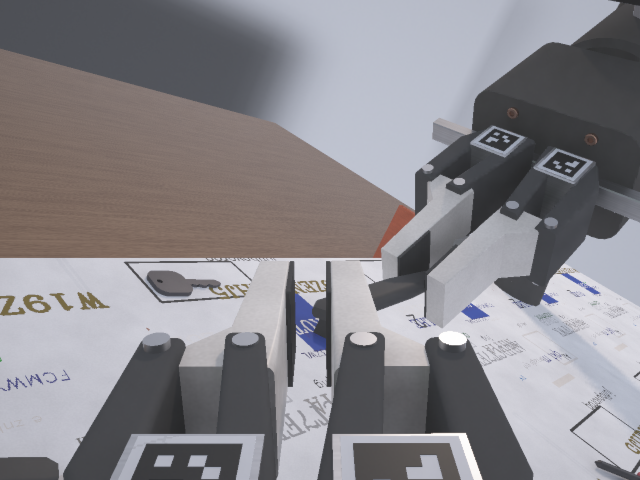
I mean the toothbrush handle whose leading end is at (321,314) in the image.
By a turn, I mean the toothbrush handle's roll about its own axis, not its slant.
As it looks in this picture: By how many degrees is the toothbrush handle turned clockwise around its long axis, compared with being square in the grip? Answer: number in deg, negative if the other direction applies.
-16

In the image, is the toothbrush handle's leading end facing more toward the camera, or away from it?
Toward
